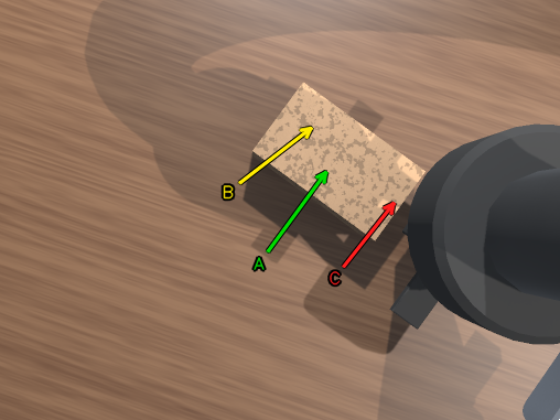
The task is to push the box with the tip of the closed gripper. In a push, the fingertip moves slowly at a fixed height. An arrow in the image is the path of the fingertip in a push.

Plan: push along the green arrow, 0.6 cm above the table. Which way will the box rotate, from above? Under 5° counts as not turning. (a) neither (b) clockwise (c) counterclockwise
a
